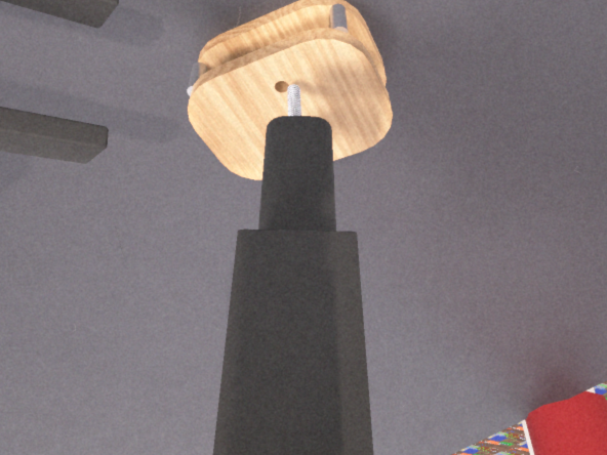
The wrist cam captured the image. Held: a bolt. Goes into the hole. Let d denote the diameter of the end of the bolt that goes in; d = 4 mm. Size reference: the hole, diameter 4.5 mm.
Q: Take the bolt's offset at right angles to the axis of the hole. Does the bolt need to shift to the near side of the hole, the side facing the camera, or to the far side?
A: far
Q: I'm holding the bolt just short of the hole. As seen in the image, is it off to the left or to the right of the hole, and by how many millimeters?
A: To the right, 3.6 mm
